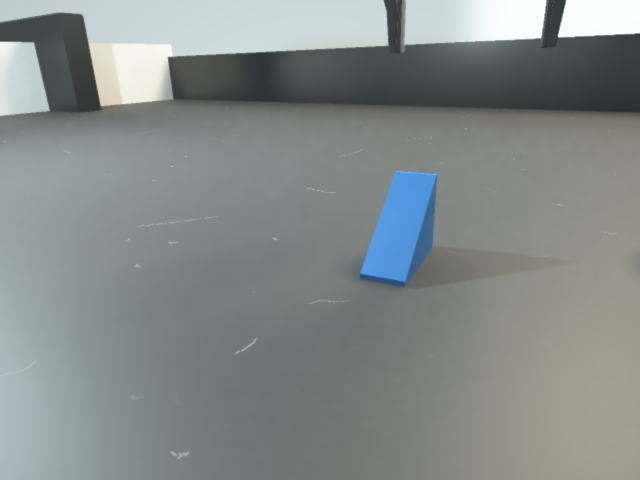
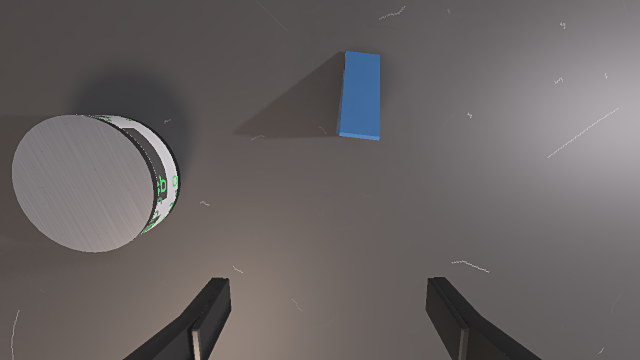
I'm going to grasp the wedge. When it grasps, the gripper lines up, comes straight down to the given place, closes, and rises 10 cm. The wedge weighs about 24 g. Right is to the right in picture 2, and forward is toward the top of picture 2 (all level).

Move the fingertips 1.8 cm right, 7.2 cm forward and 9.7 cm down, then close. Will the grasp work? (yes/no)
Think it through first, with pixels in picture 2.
Open fingertips: (294, 113) and (410, 112)
Their height above the table: 0.6 cm
Way in: clear.
The fingers overlap it by 3.3 cm from their tips.
Width at the pads: 2.3 cm
Once gripped, the pads press on it head-on.
Weight: about 24 g
Center of mass: (358, 105), 0.5 cm horizontally from the middle of where it's gripped
The pads can hold that.
Answer: yes

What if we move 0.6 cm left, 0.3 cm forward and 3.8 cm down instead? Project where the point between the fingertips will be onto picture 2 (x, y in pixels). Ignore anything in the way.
(314, 246)

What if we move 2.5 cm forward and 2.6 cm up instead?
(330, 268)

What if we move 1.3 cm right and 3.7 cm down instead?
(352, 252)

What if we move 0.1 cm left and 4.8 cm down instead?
(324, 243)

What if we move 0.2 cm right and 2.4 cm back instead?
(333, 345)

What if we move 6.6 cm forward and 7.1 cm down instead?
(326, 120)

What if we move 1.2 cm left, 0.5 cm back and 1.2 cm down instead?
(299, 287)
